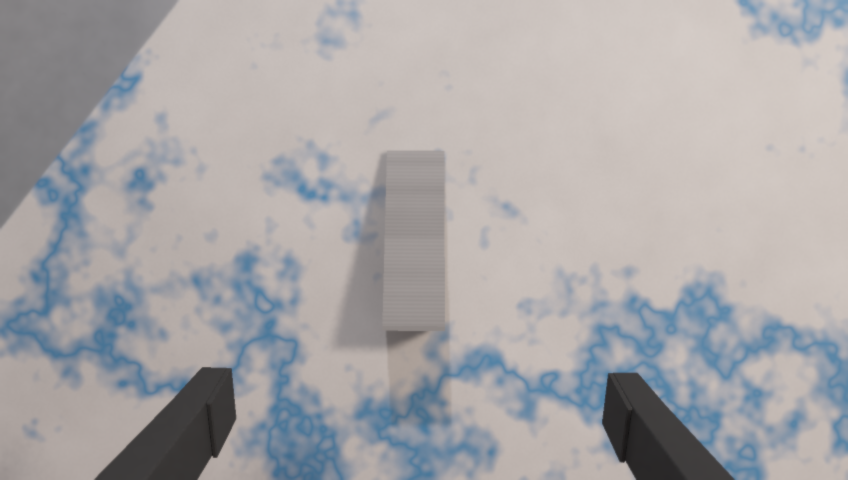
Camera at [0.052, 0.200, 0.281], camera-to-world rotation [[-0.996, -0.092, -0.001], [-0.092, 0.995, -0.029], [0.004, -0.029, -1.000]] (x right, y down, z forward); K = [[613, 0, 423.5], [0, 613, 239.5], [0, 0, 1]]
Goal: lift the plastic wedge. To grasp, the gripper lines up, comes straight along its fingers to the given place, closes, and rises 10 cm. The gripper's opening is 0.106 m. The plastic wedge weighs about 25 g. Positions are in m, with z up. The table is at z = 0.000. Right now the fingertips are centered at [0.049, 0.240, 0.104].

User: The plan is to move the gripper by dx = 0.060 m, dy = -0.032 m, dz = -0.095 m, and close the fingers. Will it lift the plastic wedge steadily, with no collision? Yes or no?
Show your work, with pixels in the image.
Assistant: Open fingertips: [170, 261] and [410, 264]
Their height above the table: 0.010 m
Way in: a finger hits the plastic wedge at [429, 294].
Answer: No

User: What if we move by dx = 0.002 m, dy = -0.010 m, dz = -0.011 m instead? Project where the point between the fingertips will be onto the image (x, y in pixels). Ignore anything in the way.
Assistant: [416, 353]

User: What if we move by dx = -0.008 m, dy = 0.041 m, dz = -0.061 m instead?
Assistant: [431, 468]
